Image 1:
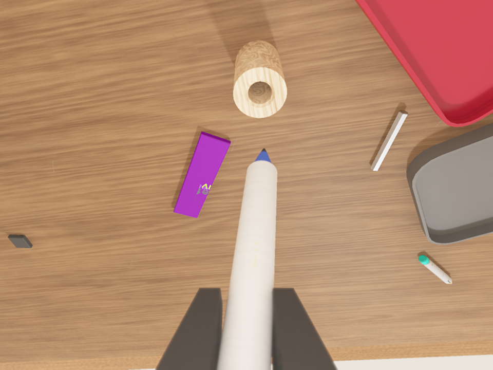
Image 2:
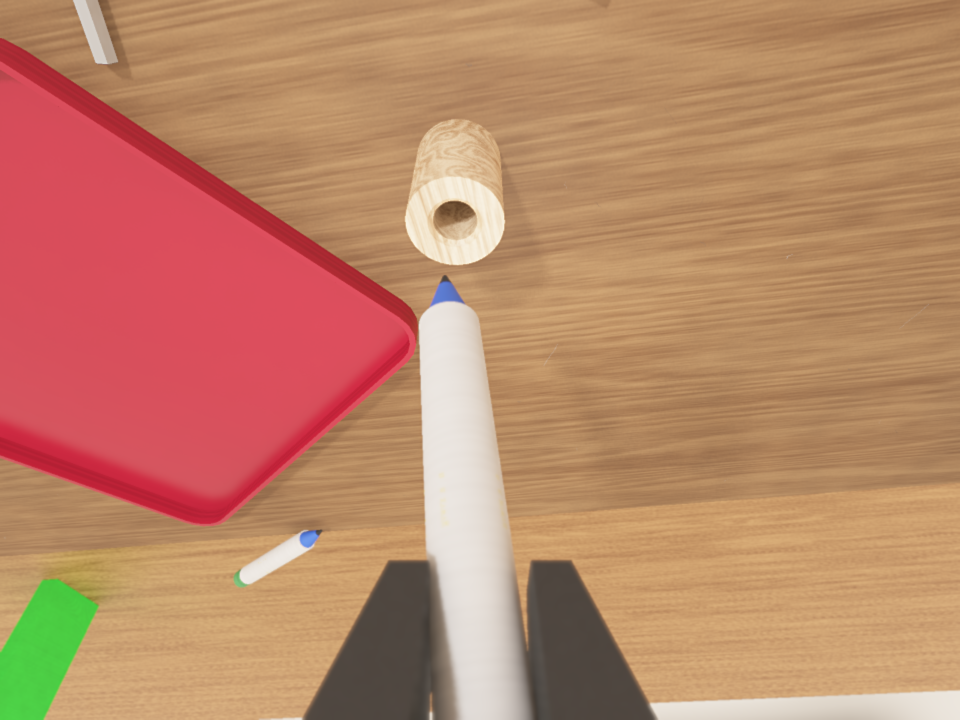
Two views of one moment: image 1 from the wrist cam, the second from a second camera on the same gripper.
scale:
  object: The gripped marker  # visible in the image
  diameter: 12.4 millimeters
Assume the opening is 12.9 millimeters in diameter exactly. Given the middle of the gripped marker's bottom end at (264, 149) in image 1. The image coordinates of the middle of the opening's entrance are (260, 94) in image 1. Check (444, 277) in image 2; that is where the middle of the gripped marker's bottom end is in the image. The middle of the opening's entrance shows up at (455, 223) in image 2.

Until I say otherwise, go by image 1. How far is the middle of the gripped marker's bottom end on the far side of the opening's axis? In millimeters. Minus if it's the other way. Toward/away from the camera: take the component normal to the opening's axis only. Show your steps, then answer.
Image 1: leading end at (264, 149), opening at (260, 94)
Image 2: leading end at (444, 277), opening at (455, 223)
Let g be the gap along the axis, d the offset away from image 1's camera, and s the offset to the right in image 1
s ≈ 0.0 mm
In image 1 it looks 23.8 mm out along the axis: 0.45 g + 0.89 d = 23.8
In image 2 it looks 12.1 mm out along the axis: 0.5 g - 0.85 d + 0.16 s = 12.1
Solving: g = 37.5 mm, d = 7.8 mm
Answer: +7.8
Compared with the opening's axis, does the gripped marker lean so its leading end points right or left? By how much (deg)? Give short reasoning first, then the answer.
Leading end at (264, 149)
50 mm back along its center line: (255, 239)
If it were straight, that would be at (270, 242)
The difference has a component of 14.7 px left
At about 3.07 px/mm, that's 14.7 / 3.07 = 4.8 mm
Its tail end leans asin(4.8 / 50) = 6° that way, so its leading end points right
Answer: right, 6°
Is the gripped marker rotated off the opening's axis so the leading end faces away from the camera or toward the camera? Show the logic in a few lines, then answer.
Leading end at (264, 149)
50 mm back along its center line: (255, 239)
If it were straight, that would be at (270, 242)
The difference has a component of 3.0 px toward the camera
At about 1.79 px/mm, that's 3.0 / 1.79 = 1.7 mm
Its tail end leans asin(1.7 / 50) = 2° that way, so its leading end points away from the camera
Answer: away
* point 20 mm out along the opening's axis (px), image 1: (261, 113)
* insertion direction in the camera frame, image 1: [0.00, -0.70, 0.72]
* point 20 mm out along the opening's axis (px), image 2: (452, 263)
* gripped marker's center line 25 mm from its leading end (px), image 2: (451, 354)
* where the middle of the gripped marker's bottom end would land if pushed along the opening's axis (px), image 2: (451, 197)
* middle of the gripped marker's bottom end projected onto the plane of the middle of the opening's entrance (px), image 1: (261, 107)
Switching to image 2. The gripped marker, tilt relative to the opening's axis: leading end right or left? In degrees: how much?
left, 6°
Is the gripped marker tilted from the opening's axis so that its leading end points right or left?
left
